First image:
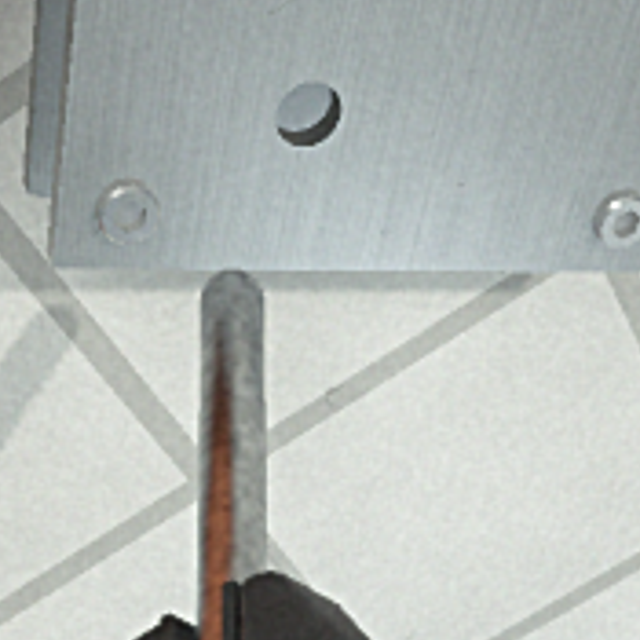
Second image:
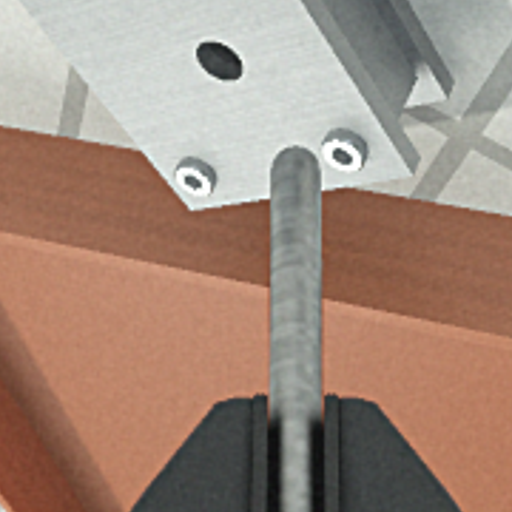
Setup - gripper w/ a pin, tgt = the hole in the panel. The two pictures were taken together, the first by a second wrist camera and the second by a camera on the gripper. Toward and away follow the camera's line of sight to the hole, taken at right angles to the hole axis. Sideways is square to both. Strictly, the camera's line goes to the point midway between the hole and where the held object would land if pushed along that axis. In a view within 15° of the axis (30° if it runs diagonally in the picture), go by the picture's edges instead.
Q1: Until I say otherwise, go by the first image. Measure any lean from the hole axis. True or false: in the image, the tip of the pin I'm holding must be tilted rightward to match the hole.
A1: False
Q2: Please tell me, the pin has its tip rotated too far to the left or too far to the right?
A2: Too far to the right.
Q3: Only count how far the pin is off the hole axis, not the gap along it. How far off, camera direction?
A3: 3.9 mm too far from the camera.
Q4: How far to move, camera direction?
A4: 3.9 mm toward the camera.
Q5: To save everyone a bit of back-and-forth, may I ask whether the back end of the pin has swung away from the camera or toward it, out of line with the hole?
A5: Away
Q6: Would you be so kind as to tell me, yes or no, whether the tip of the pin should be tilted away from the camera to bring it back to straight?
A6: Yes
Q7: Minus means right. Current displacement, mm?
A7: 10.9 mm
